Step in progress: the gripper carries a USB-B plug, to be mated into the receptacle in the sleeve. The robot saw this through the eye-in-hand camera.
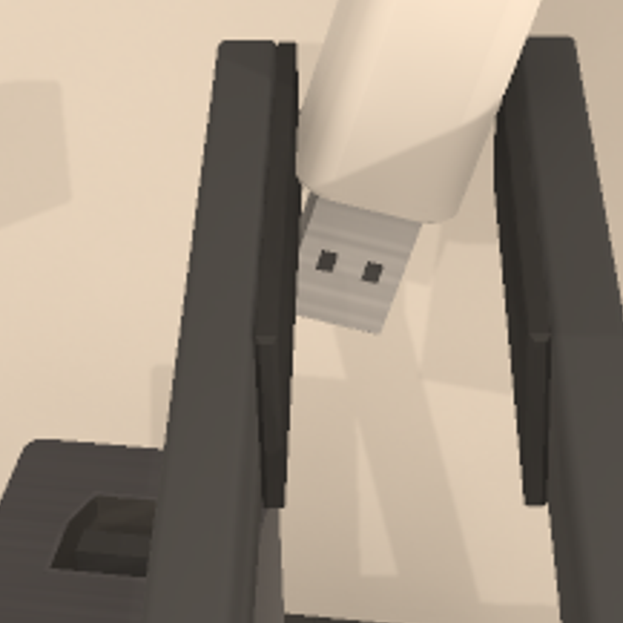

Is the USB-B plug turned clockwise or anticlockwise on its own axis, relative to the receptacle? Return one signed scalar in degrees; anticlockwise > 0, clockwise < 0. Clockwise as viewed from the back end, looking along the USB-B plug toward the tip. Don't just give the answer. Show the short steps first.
Across its tip, its midline runs from (279, 282) to (379, 306)
Matched to the receptacle, that would run from (280, 278) to (378, 311)
So it's rolled about 8° anticlockwise
Answer: 8
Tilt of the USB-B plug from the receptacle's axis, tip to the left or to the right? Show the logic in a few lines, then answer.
Tip at (329, 294)
20 mm back along its center line: (405, 84)
If it were straight, that would be at (322, 70)
The difference has a component of 81.8 px to the right
At about 13.7 px/mm, that's 81.8 / 13.7 = 6.0 mm
Its back end leans asin(6.0 / 20) = 17° that way, so its tip points to the left
Answer: left
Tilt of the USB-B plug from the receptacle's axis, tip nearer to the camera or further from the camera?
further
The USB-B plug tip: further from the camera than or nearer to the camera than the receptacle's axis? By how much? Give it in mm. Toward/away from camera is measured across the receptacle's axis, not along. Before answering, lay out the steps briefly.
Tip at (329, 294), receptacle at (121, 535)
Gap along the axis ≈ 9.4 mm
Pushed straight in, it lands at (332, 391)
Its miss has a component of 127.4 px further from the camera
Scale that way ≈ 8.86 px/mm
Offset = 127.4 / 8.86 = 14.4 mm
Answer: further, 14.4 mm
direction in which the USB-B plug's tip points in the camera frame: [-0.28, 0.84, 0.46]
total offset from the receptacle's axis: 21.9 mm
